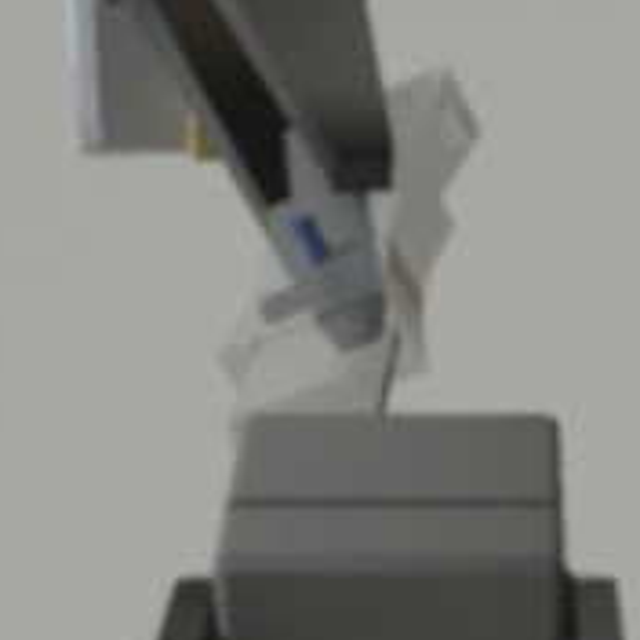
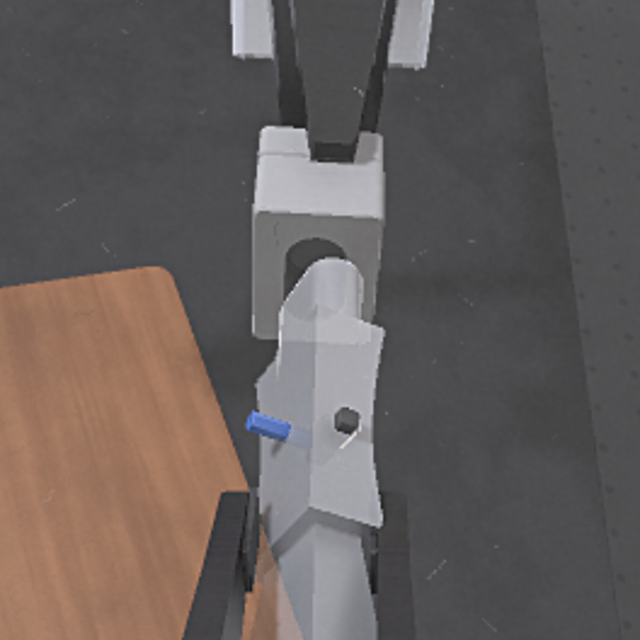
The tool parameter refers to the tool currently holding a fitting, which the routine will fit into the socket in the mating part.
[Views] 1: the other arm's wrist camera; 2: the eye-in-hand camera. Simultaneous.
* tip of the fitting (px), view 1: [304, 428]
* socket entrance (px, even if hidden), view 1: [403, 504]
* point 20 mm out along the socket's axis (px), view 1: [411, 397]
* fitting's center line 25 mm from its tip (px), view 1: [335, 313]
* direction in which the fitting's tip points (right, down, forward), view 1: [-0.06, 0.60, -0.80]
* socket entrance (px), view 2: [315, 281]
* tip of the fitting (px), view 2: [320, 293]
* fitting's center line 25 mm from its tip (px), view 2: [316, 414]
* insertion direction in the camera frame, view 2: [0.01, -0.78, 0.62]
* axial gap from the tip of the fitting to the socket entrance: 0.0151 m
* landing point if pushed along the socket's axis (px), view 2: [323, 231]
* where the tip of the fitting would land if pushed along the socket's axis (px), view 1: [291, 511]

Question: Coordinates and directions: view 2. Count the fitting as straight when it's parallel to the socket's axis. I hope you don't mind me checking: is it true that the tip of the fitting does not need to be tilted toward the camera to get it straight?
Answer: Yes

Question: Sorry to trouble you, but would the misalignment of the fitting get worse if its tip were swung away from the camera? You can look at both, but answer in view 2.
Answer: No

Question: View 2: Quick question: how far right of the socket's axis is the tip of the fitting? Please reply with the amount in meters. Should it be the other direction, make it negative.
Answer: 0.0010

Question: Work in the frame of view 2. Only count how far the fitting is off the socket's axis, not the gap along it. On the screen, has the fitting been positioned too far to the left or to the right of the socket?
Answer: It has been positioned too far to the right.

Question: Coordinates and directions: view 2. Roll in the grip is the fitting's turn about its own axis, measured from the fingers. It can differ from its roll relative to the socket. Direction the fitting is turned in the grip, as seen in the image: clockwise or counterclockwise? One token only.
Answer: clockwise

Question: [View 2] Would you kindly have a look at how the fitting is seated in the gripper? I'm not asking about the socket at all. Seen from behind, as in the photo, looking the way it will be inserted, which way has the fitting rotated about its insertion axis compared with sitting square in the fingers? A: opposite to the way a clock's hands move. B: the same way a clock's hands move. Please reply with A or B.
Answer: B

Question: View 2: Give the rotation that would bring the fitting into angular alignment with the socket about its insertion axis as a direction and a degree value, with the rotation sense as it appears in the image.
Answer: anticlockwise 25 deg

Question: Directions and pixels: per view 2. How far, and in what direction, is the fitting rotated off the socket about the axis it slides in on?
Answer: 25 degrees clockwise

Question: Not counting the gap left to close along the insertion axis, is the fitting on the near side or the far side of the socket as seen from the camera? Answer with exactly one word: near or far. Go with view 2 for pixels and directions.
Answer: near

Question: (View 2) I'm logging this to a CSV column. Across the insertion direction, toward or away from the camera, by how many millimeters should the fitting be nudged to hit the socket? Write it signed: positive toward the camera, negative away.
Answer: -11.5
